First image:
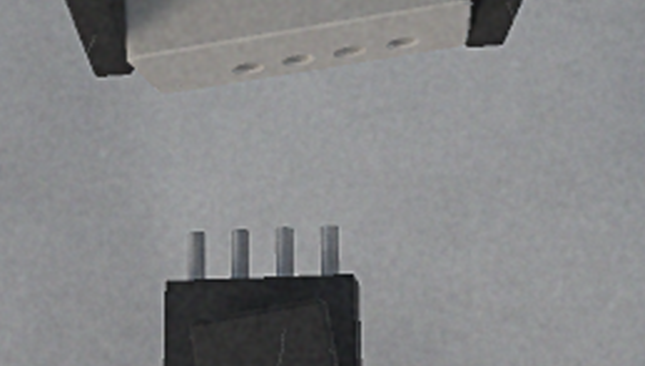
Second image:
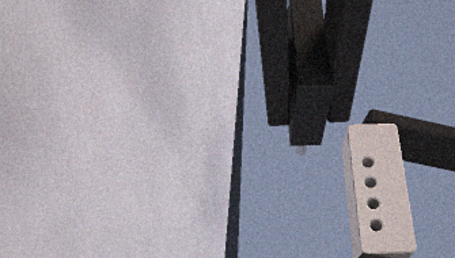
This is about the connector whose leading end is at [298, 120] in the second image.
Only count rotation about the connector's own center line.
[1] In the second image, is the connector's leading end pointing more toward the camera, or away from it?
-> away

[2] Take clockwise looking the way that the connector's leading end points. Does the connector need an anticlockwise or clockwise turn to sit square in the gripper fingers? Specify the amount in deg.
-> 0 degrees
